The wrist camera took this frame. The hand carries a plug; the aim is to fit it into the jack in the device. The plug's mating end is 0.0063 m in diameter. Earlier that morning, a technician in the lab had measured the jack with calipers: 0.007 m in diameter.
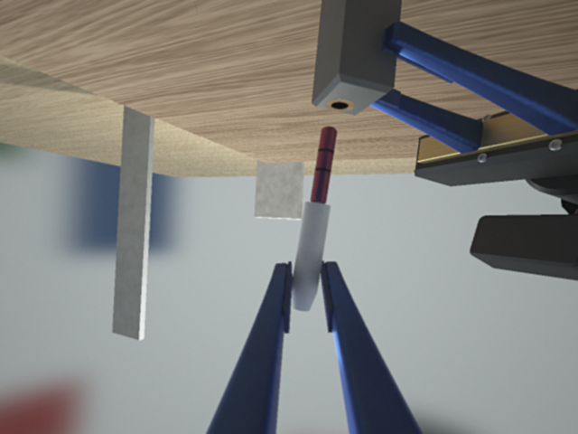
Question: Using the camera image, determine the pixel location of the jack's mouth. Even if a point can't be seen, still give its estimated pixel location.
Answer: [339, 105]
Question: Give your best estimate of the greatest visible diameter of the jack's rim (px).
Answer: 18 px
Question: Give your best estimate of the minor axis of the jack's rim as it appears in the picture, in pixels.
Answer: 7 px
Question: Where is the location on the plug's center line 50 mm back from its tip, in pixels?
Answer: [309, 255]
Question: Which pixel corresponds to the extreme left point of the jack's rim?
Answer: [330, 105]
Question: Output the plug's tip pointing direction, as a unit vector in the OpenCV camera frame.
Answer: [0.16, -0.99, 0.04]
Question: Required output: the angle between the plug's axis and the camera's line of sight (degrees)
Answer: 70.5 degrees
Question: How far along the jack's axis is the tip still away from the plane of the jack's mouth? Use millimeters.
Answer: 10.2 mm
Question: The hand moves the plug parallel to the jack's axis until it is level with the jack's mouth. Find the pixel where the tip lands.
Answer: [332, 102]
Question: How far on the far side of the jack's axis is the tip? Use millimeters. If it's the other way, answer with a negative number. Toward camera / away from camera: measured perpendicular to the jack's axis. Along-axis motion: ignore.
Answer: -2.5
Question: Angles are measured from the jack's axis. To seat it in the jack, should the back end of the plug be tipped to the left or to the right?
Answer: right
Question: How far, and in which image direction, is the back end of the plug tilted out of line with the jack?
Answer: 3.4° to the left
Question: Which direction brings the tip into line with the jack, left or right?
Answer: right
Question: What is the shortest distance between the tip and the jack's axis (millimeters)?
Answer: 3.9 mm
